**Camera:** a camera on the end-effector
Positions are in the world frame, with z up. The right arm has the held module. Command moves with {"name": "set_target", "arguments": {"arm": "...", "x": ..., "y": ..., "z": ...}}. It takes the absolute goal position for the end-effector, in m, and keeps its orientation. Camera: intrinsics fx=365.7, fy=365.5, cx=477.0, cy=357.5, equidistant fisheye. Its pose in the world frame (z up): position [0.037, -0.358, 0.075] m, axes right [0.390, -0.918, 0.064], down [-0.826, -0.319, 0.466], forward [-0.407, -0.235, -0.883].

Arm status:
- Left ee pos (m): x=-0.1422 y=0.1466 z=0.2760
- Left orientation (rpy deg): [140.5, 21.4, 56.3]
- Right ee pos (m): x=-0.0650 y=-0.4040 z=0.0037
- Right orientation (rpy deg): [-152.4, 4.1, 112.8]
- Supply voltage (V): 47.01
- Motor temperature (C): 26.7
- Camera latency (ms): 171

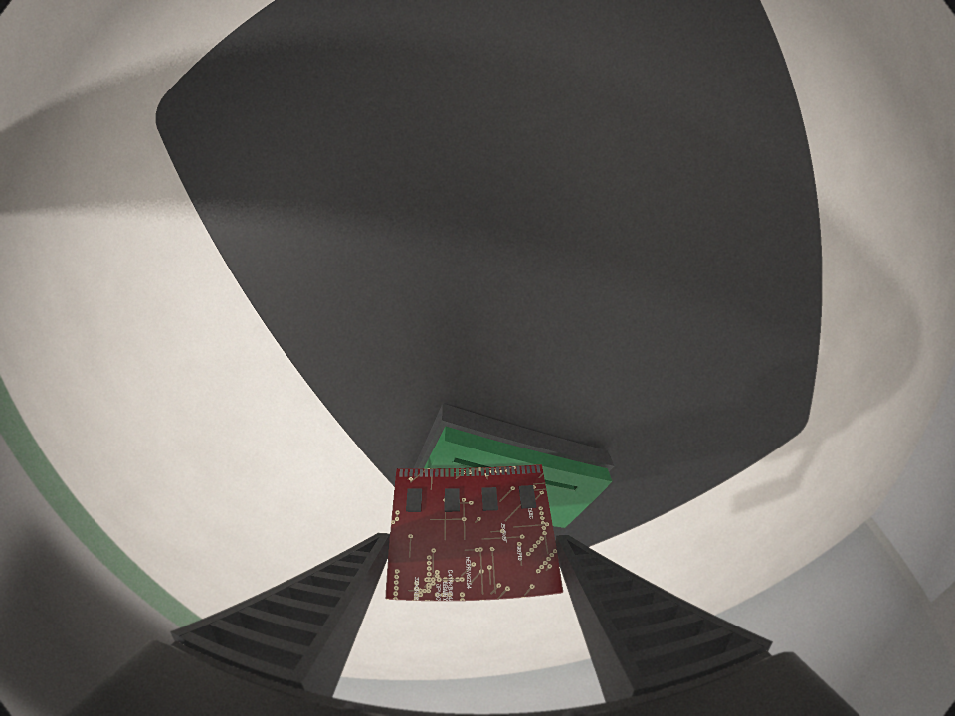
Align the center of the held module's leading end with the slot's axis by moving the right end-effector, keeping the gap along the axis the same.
{"name": "set_target", "arguments": {"arm": "right", "x": -0.0655, "y": -0.4271, "z": 0.0037}}
